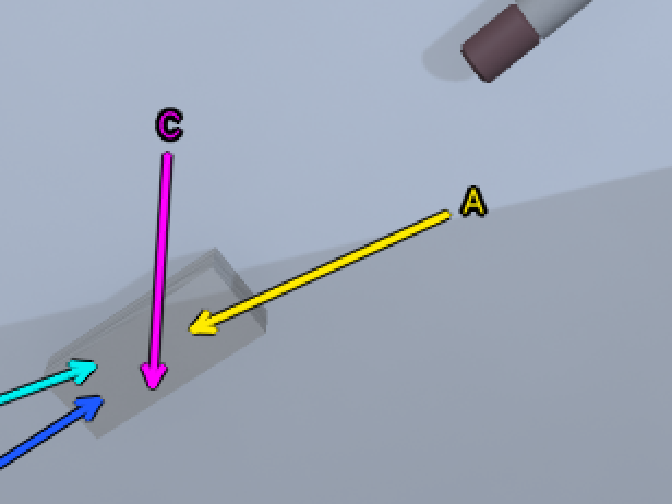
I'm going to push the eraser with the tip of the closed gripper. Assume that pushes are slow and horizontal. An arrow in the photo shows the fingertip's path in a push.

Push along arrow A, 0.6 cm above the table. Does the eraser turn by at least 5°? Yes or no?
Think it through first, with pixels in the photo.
The push goes from (446, 214) to (194, 329).
In the photo, it goes mostly left.
The center of mass is at (155, 345).
The push's line passes through the center of mass.
Pushing left, through the center of mass, slides it with almost no turn.
Answer: No
